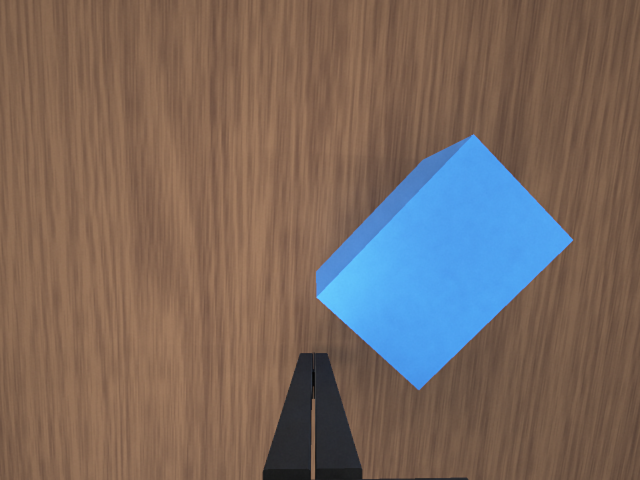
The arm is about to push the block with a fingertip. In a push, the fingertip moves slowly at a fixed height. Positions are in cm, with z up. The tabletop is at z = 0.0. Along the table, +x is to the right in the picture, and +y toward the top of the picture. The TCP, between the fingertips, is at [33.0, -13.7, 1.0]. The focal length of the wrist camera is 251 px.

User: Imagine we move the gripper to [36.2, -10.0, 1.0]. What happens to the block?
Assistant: It slides along with almost no turn.
